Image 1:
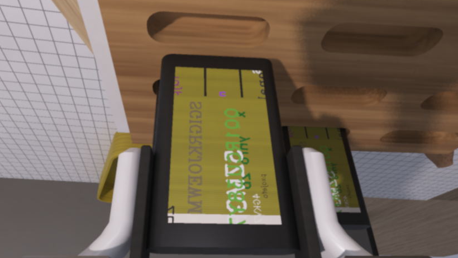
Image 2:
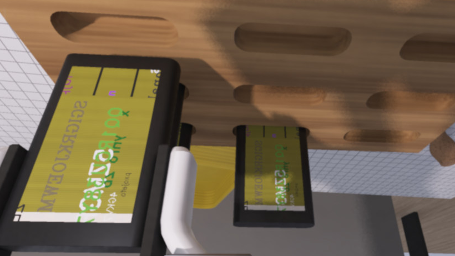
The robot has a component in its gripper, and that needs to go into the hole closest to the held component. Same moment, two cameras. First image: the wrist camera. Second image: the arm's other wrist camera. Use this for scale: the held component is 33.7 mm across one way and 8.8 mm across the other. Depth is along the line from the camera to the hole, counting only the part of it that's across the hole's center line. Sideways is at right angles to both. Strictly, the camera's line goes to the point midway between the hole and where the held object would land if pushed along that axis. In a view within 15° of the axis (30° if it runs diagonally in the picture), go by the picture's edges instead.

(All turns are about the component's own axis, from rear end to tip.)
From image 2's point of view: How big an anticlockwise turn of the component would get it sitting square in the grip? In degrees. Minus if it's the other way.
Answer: 4
